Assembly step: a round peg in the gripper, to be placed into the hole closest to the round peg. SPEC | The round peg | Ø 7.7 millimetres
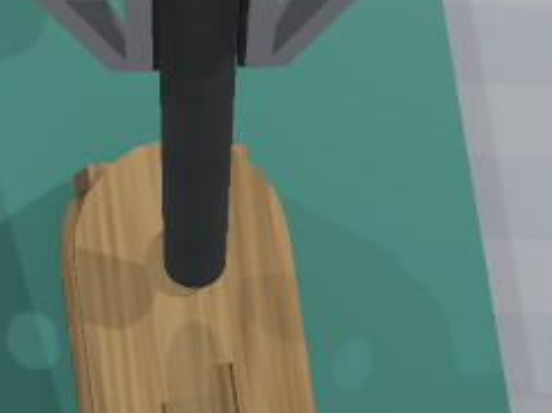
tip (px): (194, 260)
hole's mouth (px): (179, 261)
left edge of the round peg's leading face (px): (163, 263)
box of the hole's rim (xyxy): [144, 225, 214, 297]
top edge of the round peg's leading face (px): (194, 234)
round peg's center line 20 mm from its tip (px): (196, 166)
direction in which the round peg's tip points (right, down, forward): [-0.03, 0.65, 0.76]
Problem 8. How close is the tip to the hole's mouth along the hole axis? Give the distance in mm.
Unclear from nearly end-on: probably 9 to 27 mm. A look from the side would settle it.
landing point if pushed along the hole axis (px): (179, 259)
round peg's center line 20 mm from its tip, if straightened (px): (227, 262)
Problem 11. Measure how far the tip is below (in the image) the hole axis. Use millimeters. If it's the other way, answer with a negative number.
-0.2
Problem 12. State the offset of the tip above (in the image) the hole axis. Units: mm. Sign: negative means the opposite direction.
0.2
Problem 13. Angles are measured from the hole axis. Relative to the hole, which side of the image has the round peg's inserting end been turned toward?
Right
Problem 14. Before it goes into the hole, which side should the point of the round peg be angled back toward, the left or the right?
It should be angled back toward the left.
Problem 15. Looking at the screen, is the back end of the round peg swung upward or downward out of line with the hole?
upward
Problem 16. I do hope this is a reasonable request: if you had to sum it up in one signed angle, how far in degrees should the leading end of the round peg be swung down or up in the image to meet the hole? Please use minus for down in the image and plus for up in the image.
+32°
